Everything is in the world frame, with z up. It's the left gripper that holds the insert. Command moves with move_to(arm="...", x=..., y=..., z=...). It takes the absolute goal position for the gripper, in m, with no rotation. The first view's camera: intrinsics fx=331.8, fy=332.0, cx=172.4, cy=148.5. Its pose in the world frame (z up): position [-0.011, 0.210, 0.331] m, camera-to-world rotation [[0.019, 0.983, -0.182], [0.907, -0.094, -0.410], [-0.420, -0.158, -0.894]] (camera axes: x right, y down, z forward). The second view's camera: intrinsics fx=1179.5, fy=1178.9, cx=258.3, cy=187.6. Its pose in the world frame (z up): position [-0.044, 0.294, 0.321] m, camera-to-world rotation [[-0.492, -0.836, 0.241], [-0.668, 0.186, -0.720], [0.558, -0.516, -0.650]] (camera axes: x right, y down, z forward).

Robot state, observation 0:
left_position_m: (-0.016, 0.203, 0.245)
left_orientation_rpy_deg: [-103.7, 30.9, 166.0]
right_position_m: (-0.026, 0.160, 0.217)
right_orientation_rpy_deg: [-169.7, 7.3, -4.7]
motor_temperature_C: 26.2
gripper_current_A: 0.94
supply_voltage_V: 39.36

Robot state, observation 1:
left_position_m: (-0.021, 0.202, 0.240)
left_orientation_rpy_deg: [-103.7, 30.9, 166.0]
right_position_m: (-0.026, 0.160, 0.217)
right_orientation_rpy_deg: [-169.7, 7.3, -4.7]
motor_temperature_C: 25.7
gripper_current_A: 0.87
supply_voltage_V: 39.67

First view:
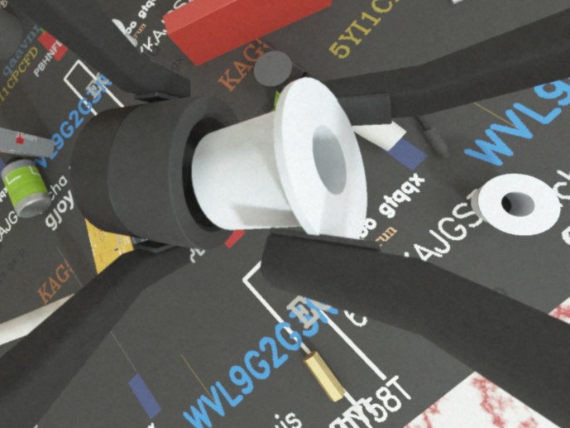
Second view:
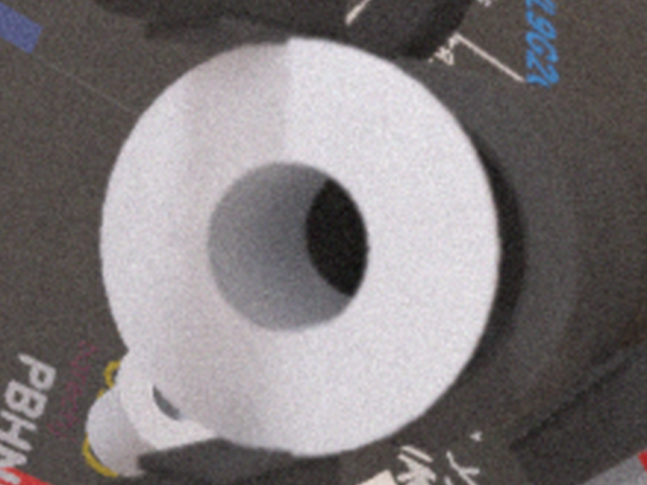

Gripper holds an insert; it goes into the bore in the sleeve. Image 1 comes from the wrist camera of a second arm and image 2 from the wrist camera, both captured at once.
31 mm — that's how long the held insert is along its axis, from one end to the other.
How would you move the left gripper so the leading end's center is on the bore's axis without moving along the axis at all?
move_to(arm="left", x=-0.023, y=0.202, z=0.239)
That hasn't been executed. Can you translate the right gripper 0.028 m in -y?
move_to(arm="right", x=-0.026, y=0.132, z=0.217)
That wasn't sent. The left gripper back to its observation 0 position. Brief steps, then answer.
Now at (-0.021, 0.202, 0.240)
Move by (0.005, 0.001, 0.005)
x: -0.021 + 0.005 = -0.016
y: 0.202 + 0.001 = 0.203
z: 0.240 + 0.005 = 0.245
Answer: move_to(arm="left", x=-0.016, y=0.203, z=0.245)
